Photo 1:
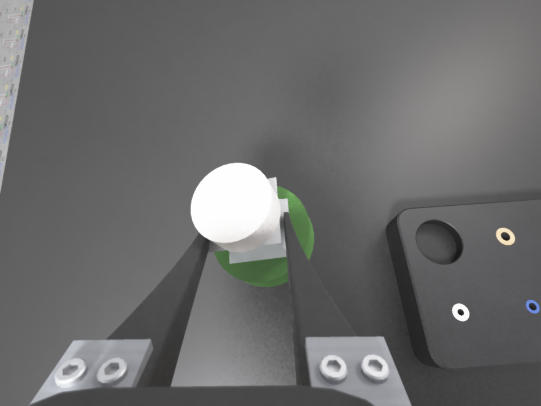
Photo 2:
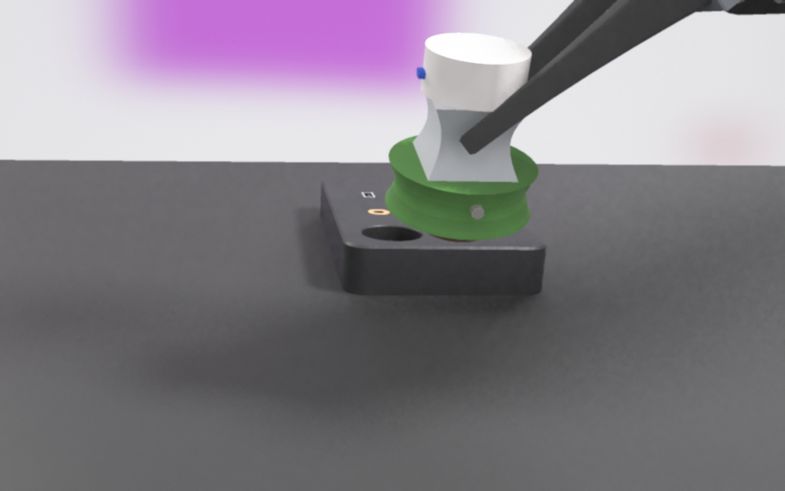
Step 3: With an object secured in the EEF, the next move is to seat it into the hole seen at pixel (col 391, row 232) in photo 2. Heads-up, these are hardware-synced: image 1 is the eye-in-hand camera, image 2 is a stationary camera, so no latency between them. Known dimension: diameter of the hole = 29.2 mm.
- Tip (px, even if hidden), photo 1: x=271, y=243
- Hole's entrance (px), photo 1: x=439, y=241
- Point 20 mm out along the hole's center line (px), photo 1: x=456, y=231
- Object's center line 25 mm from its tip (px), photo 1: x=257, y=229
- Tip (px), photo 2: x=454, y=224
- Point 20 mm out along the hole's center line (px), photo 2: x=394, y=191
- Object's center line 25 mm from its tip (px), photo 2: x=464, y=155
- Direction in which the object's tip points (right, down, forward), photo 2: [-0.08, 0.86, 0.50]
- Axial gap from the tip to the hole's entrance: 32.0 mm
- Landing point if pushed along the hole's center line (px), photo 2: x=447, y=314
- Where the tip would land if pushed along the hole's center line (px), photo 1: x=271, y=256

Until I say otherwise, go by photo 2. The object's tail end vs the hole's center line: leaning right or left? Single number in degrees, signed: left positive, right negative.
-2

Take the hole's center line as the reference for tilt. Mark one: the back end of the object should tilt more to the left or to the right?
left

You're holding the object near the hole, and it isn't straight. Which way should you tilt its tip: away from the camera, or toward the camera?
toward

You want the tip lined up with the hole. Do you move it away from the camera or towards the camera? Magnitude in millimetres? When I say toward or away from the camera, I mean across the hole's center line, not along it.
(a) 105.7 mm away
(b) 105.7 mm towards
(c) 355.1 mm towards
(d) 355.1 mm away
a

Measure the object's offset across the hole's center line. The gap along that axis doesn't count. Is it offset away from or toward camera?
Toward

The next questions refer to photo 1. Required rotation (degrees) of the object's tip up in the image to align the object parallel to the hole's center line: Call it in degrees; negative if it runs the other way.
0
